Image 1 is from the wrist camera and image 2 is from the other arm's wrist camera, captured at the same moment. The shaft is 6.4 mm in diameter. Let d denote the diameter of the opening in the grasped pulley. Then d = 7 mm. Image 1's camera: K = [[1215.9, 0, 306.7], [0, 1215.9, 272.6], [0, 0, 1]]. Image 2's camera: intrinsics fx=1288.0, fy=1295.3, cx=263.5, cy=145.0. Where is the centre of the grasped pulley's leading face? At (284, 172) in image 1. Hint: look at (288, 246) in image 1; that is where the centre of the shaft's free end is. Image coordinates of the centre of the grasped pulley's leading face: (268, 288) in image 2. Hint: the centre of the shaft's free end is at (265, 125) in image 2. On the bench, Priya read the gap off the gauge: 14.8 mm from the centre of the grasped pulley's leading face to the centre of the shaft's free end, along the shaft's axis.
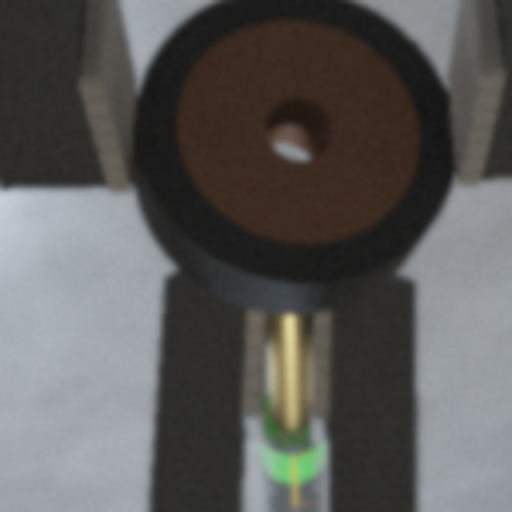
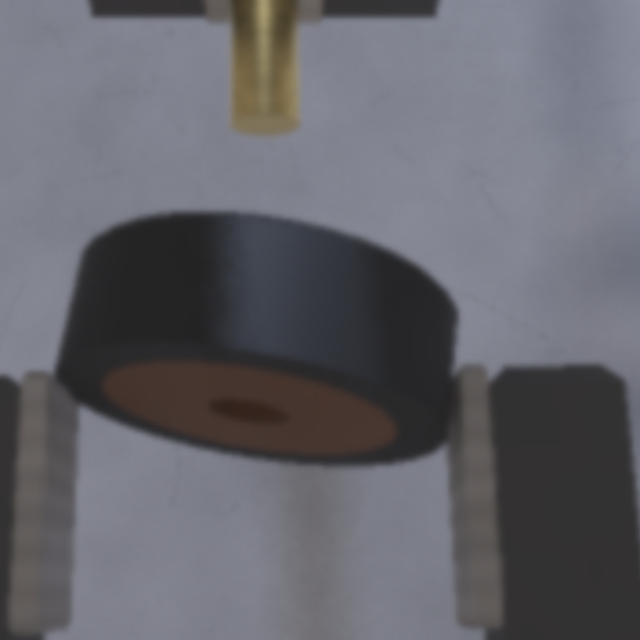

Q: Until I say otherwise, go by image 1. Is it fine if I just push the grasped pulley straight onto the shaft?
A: No. Tilt the grasped pulley's rear end 8.7 degrees to the left and 9.8 degrees further from the camera, pivoting on its leading end. Move the grasped pulley 1.0 mm nearer to the camera. Then push it straight on.
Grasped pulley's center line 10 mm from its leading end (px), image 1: (298, 133)
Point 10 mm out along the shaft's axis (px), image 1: (287, 203)
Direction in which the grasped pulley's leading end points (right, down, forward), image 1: [-0.16, 0.33, 0.93]
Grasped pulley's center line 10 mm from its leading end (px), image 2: (250, 398)
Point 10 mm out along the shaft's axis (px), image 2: (265, 232)
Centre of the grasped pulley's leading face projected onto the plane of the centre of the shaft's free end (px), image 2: (267, 128)
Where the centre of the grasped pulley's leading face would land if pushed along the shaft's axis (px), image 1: (286, 239)
